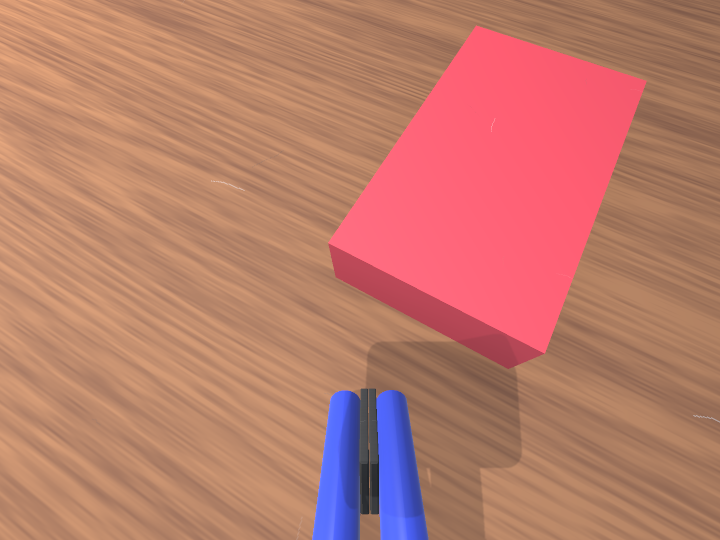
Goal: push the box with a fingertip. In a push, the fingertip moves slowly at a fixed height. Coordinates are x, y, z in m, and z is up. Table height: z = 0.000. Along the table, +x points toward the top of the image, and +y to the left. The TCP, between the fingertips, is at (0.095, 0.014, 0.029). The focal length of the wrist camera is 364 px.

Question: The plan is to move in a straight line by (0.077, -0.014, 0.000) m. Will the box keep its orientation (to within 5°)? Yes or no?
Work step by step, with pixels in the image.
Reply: The push goes from (368, 411) to (398, 217).
In the image, it goes mostly up.
The center of mass is at (490, 179). Projected to the push's height, it's at (497, 164).
The push's line passes left of the center of mass.
Pushing up, left of the center of mass, turns it clockwise.
Answer: No

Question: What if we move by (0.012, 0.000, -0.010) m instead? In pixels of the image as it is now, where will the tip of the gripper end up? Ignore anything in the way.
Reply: (368, 377)

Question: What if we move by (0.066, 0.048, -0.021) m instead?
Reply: (265, 262)

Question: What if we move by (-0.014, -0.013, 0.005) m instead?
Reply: (411, 459)
